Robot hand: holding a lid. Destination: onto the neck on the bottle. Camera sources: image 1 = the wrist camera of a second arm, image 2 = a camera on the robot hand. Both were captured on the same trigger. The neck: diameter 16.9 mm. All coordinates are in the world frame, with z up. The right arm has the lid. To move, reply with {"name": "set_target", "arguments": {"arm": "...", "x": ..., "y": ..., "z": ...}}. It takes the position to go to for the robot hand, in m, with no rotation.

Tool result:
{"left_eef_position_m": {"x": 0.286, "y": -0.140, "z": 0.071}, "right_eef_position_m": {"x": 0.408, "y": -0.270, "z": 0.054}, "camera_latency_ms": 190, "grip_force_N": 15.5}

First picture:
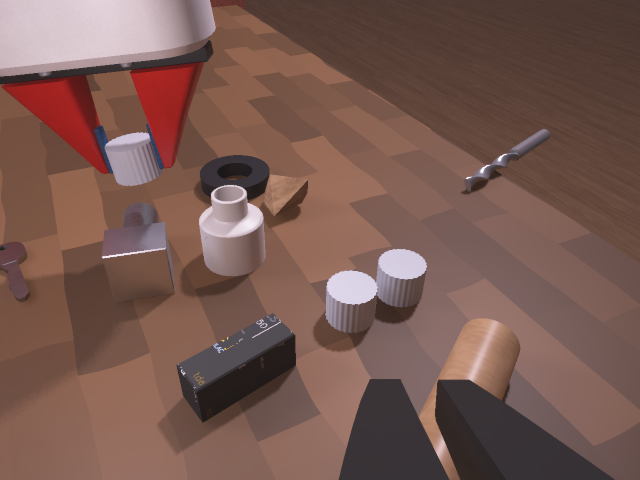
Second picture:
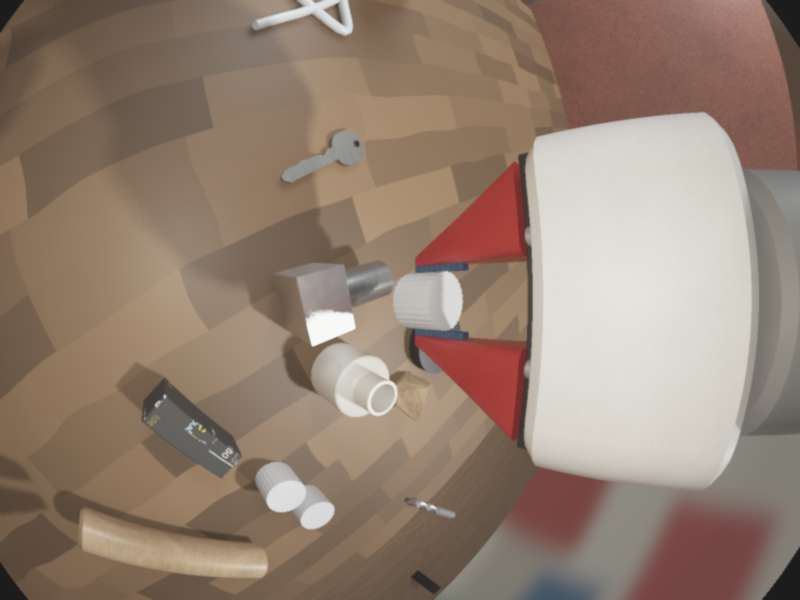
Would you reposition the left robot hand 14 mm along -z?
{"name": "set_target", "arguments": {"arm": "left", "x": 0.286, "y": -0.140, "z": 0.057}}
